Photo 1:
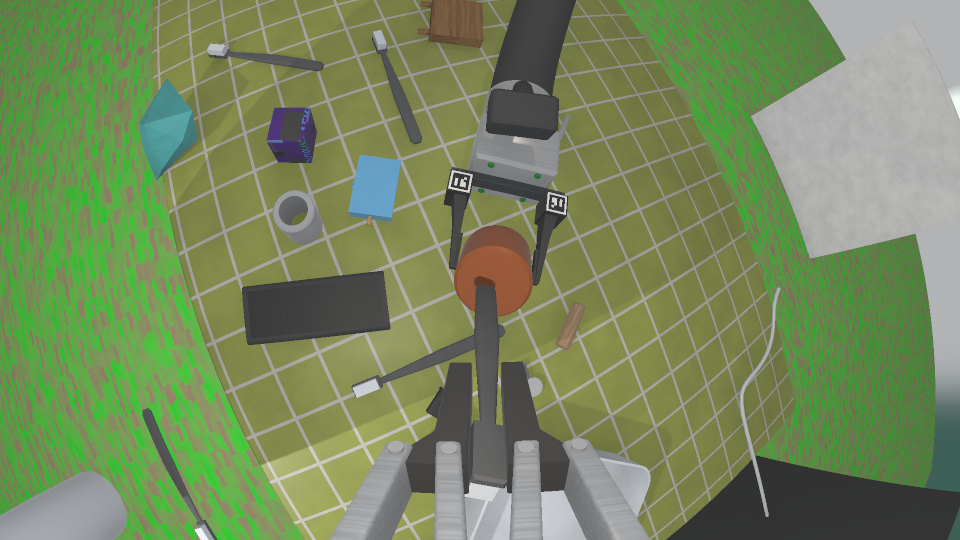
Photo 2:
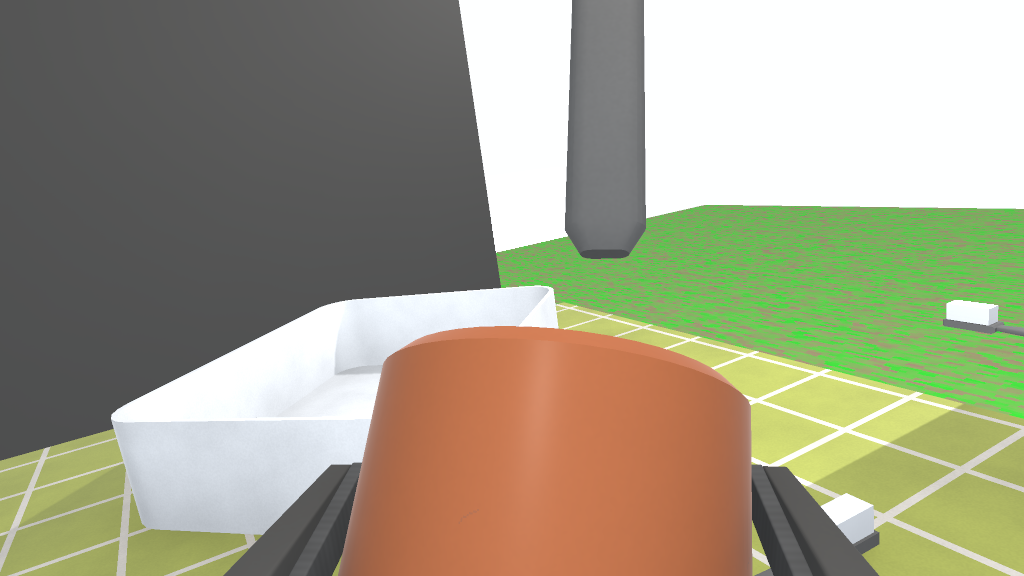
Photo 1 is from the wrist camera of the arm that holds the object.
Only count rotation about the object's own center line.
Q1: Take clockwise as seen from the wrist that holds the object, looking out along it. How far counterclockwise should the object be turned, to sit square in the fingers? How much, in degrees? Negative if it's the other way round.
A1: 18
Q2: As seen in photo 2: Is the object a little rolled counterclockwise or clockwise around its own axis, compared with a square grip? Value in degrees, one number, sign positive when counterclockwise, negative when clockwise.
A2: 18
